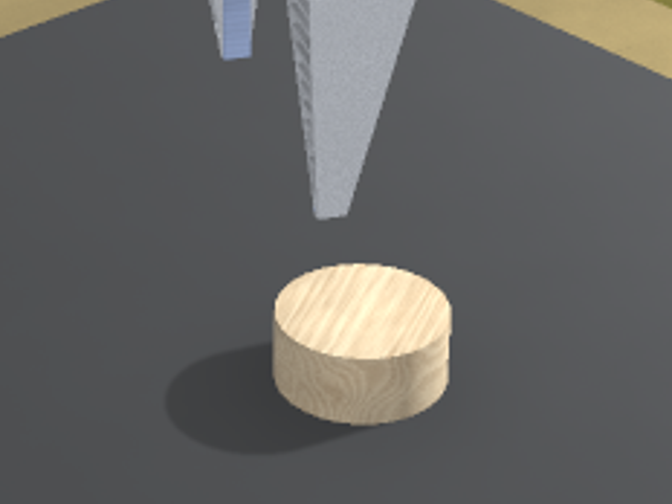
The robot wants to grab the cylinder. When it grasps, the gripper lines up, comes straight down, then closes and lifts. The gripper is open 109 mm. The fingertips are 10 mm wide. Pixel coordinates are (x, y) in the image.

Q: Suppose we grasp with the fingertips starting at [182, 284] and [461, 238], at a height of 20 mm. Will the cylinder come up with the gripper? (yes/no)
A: no
